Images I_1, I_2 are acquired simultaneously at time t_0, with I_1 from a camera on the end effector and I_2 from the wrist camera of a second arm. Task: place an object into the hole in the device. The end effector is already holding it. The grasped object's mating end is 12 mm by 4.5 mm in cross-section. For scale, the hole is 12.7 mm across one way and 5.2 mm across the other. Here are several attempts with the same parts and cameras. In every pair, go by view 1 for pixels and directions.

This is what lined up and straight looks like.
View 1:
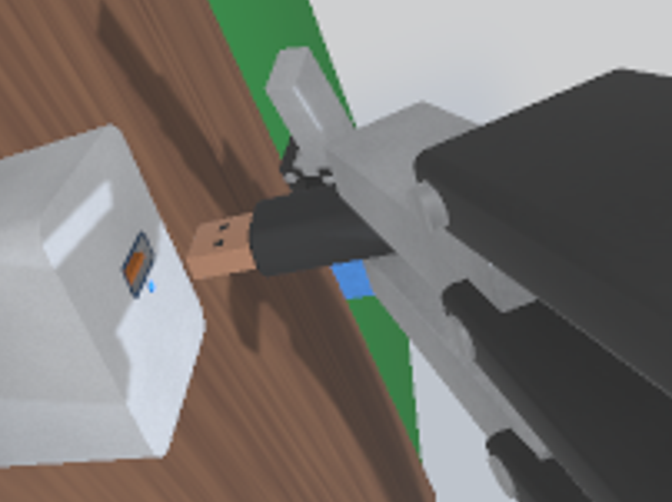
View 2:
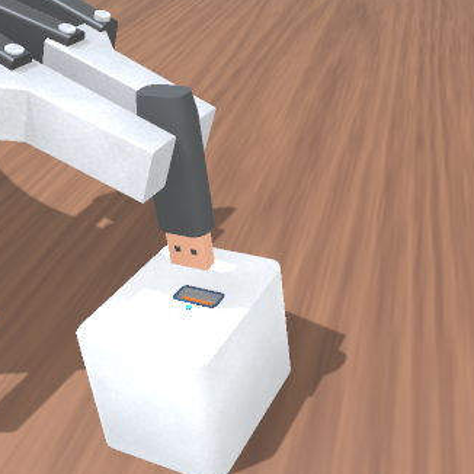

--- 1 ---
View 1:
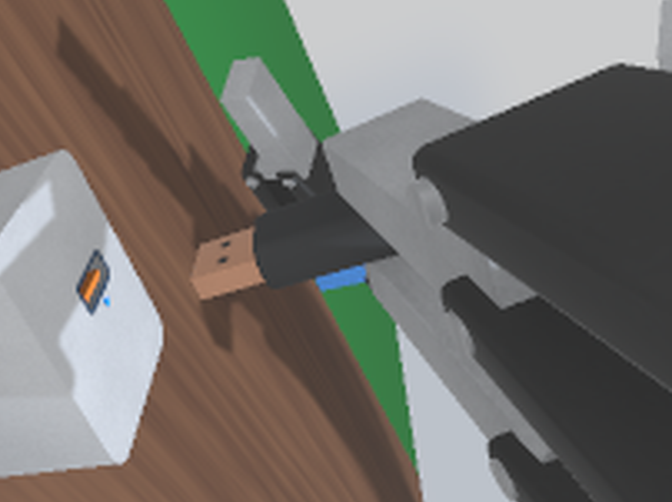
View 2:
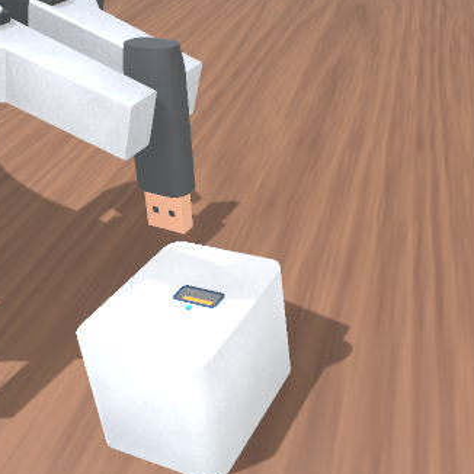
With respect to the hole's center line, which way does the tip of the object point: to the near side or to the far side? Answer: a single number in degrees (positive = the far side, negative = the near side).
-1
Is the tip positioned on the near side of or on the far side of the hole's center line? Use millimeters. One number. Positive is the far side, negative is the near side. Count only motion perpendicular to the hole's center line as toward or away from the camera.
-3.9
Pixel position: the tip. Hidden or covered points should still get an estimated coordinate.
(199, 271)
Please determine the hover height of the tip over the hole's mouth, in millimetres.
23.3 mm

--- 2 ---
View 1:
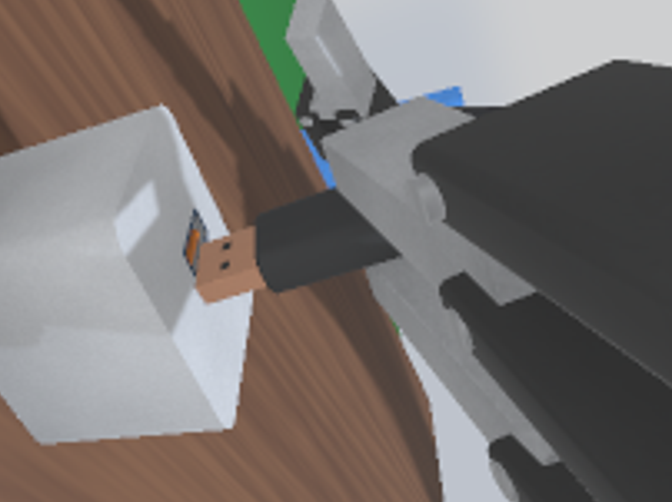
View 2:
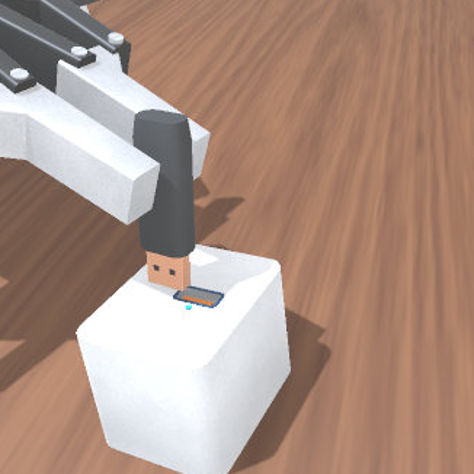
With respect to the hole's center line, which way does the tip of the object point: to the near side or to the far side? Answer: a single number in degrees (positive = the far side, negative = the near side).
0
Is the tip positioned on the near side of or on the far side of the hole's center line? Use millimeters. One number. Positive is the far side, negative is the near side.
-7.3
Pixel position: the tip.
(202, 274)
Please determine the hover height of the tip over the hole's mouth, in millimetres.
2.7 mm
